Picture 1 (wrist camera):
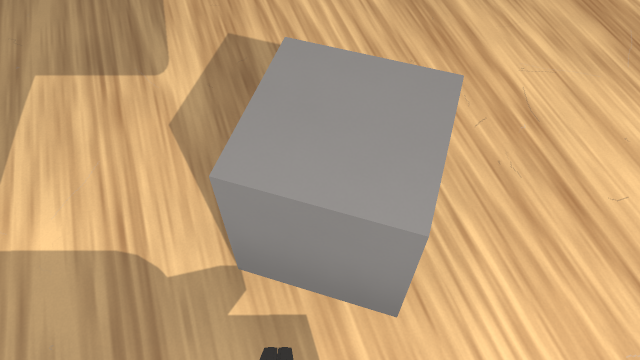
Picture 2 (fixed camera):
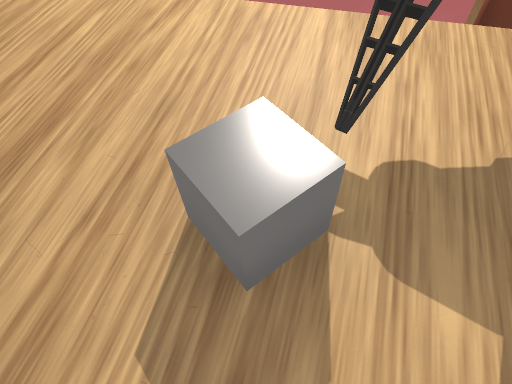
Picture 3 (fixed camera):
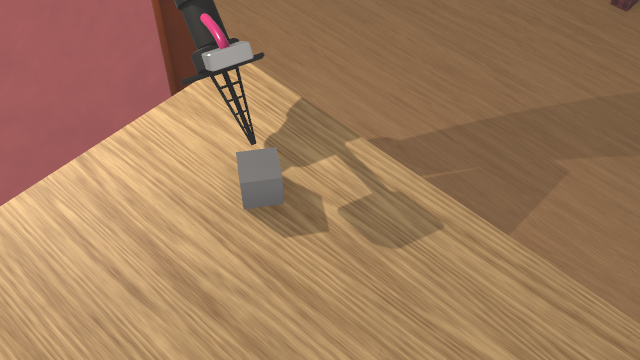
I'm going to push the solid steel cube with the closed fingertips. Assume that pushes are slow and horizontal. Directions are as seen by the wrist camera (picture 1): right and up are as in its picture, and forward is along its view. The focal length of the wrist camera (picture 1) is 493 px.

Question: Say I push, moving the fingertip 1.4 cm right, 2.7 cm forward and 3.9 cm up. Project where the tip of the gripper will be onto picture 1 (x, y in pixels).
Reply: (330, 198)

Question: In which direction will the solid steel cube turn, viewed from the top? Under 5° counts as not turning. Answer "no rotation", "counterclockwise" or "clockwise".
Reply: no rotation

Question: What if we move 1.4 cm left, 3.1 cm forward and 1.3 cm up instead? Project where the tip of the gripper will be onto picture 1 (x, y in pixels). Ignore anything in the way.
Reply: (242, 281)

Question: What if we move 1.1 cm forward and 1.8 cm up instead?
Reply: (281, 278)

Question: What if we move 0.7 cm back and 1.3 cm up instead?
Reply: (276, 313)
